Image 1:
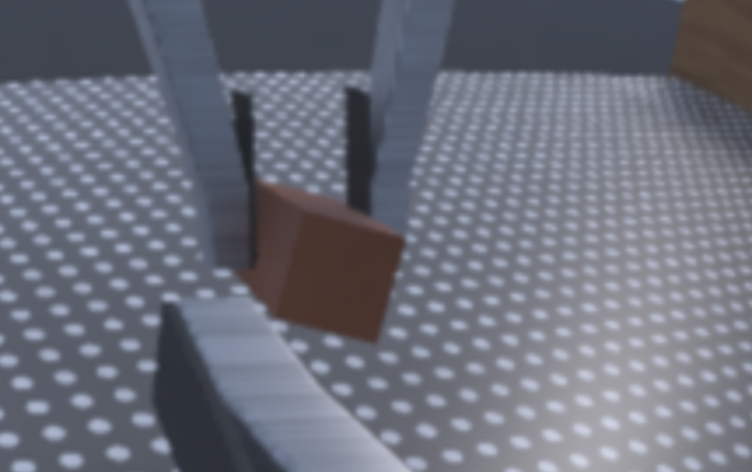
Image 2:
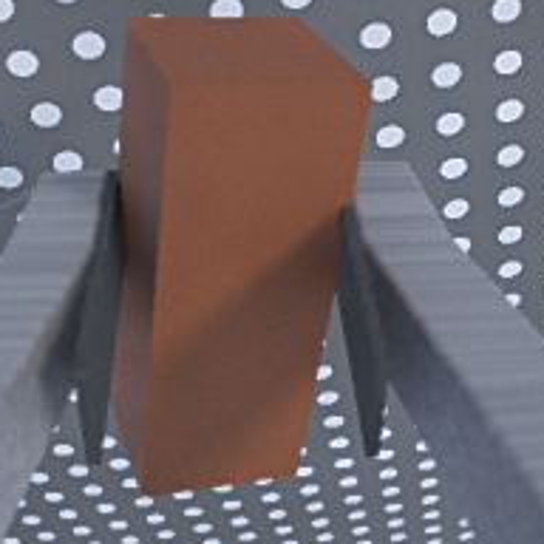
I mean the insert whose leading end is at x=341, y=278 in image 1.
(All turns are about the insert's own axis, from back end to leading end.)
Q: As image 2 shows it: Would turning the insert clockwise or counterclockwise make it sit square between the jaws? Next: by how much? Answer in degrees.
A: clockwise, 16 deg
